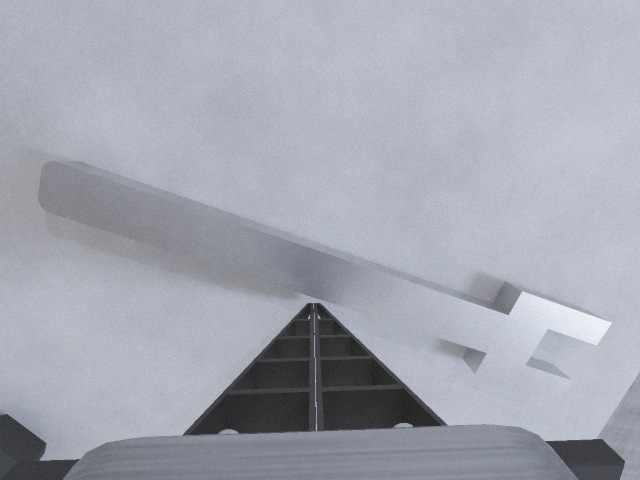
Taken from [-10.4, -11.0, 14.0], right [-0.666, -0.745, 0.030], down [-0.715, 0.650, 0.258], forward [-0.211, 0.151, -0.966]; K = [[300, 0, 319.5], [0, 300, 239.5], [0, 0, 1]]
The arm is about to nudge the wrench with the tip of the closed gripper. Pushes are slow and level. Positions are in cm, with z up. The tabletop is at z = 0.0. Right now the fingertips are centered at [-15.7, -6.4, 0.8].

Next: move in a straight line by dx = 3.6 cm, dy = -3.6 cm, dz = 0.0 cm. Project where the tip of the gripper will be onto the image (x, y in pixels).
[318, 203]

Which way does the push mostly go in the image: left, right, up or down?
up

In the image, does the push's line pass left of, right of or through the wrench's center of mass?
Left of it

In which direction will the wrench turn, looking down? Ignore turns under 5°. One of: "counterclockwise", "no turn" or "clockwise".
clockwise
